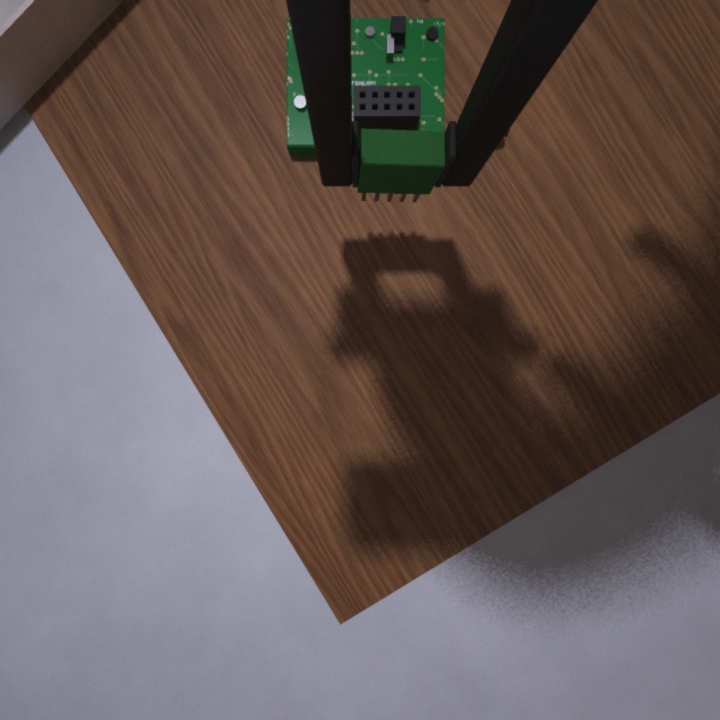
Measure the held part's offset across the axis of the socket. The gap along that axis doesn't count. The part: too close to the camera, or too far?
Too close
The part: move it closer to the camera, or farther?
Farther
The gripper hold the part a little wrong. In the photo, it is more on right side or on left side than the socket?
Right side
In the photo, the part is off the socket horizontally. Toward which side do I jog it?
The left side
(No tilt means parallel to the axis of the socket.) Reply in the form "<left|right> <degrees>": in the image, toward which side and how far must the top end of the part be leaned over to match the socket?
left 2.9
